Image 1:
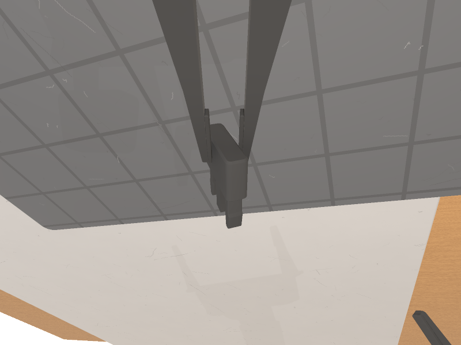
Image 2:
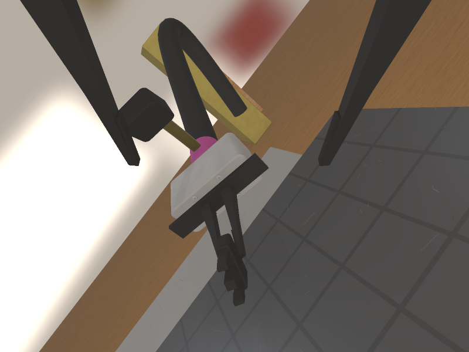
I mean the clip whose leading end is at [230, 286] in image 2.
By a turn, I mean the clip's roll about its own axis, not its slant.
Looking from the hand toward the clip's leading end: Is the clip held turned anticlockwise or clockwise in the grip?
anticlockwise
